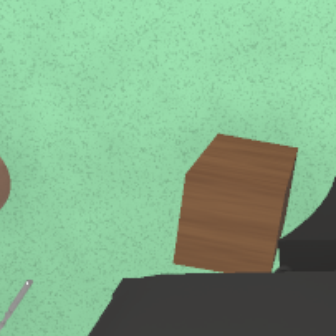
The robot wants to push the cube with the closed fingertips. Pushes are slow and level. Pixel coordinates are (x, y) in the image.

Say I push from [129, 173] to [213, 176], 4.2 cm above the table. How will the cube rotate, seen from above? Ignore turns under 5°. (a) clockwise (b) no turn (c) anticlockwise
a
